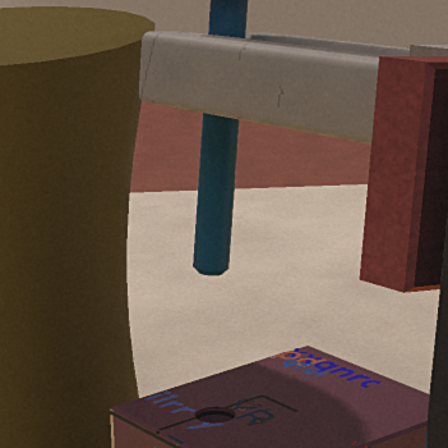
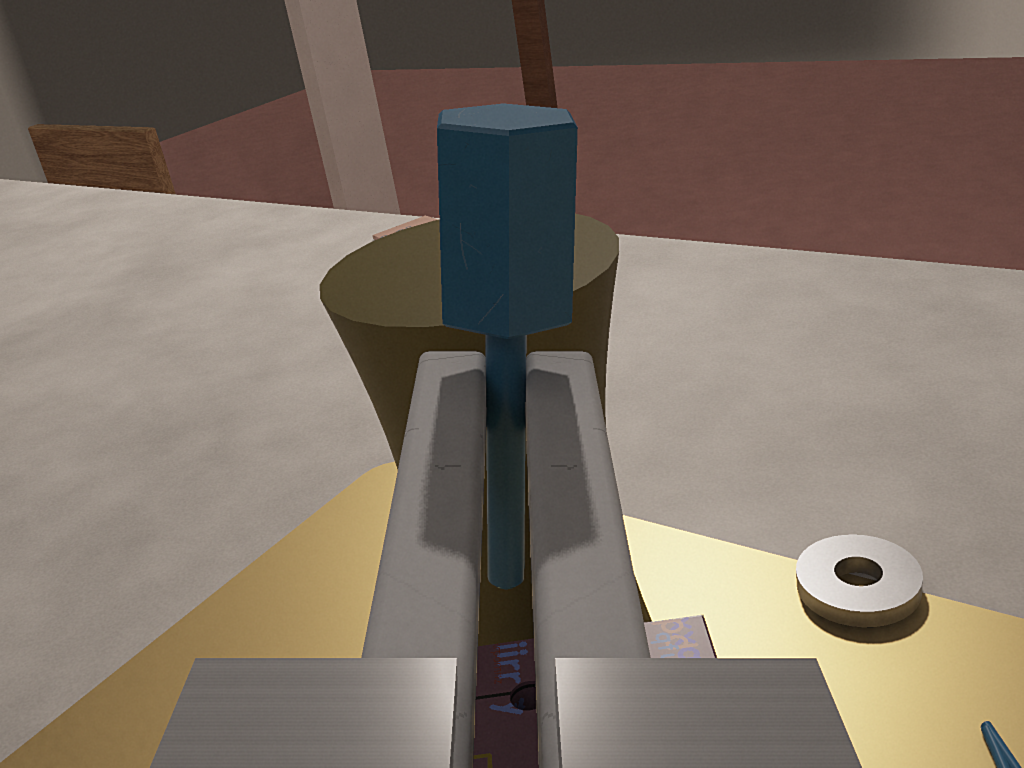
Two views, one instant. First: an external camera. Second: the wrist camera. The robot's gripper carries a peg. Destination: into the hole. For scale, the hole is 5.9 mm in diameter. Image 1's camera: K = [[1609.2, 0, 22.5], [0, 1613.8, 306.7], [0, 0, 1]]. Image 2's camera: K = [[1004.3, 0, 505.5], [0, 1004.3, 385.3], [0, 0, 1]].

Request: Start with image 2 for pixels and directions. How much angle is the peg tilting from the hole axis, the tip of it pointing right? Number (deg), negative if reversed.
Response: -8.8
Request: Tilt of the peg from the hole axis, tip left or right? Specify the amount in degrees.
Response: Left, 8.8°
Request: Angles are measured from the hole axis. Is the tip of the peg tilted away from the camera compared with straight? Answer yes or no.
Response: no
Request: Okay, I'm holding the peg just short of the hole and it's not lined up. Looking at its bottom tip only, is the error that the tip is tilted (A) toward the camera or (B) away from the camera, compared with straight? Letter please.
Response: A
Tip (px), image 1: (210, 273)
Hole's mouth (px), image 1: (215, 414)
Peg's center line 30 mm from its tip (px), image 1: (225, 58)
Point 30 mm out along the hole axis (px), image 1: (210, 217)
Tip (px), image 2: (505, 582)
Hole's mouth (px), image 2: (529, 695)
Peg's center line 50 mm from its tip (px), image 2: (505, 236)
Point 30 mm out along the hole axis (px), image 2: (498, 534)
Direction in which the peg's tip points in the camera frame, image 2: [0.00, 0.91, 0.42]
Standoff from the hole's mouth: 22 mm
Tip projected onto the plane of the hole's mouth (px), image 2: (527, 695)
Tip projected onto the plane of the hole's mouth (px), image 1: (213, 415)
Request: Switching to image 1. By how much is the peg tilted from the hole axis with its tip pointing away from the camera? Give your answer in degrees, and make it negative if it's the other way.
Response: -7.3
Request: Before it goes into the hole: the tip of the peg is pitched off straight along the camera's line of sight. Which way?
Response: Toward the lens
